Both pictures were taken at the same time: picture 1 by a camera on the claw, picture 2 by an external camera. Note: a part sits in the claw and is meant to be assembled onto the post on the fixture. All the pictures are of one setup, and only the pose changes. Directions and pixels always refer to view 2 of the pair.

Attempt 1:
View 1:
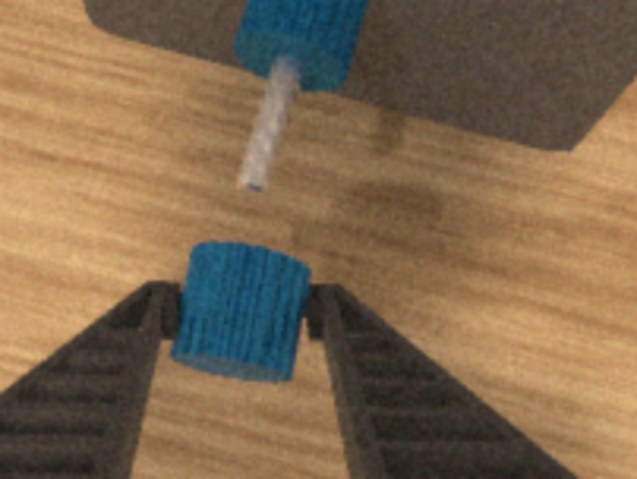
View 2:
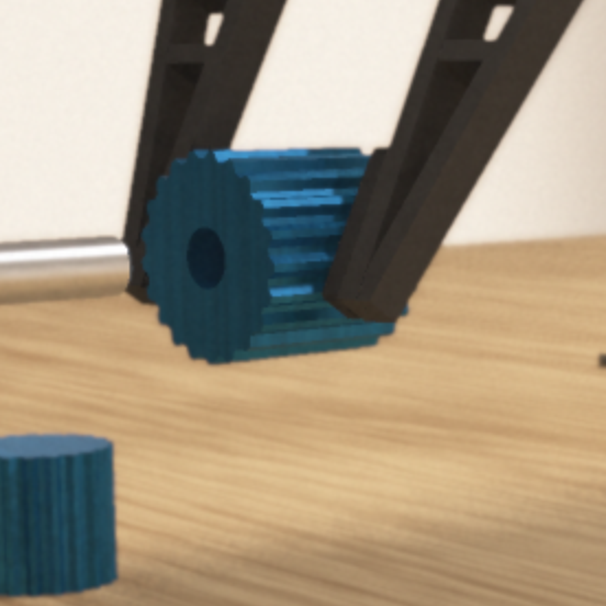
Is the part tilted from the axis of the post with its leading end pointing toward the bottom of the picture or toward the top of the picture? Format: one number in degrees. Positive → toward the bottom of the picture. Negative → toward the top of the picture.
0
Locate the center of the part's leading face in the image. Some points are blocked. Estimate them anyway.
(205,258)
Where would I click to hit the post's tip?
(120,265)
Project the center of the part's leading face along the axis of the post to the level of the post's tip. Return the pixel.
(101,265)
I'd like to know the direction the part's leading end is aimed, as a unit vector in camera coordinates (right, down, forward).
[-0.71, 0.11, -0.69]
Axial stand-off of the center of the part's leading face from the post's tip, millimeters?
12 mm

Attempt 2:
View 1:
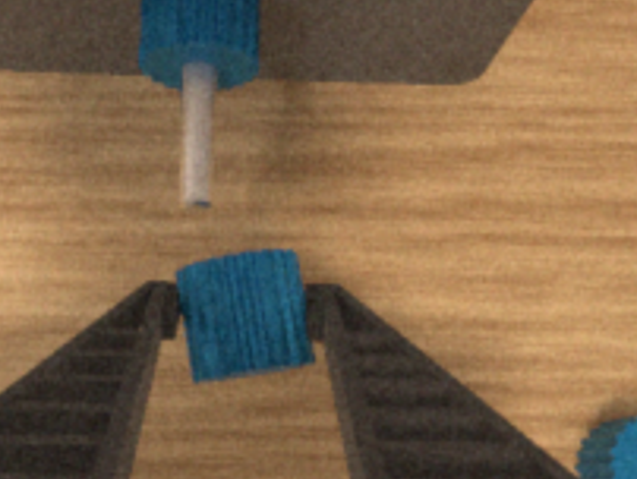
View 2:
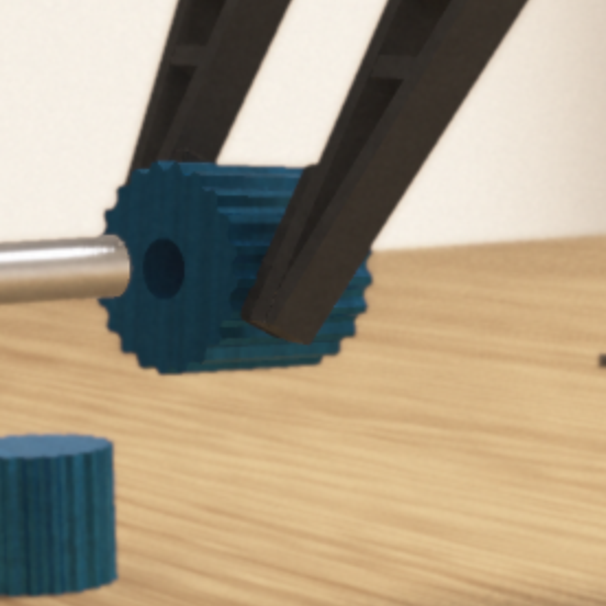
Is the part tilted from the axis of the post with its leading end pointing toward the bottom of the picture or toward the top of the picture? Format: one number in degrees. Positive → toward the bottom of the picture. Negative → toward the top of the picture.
-2
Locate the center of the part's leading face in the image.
(163,268)
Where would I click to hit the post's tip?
(120,265)
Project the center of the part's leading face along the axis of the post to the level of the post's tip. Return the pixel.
(82,274)
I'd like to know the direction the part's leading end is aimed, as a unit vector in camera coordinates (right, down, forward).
[-0.65, 0.06, -0.76]
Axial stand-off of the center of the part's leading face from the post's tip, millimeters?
9 mm
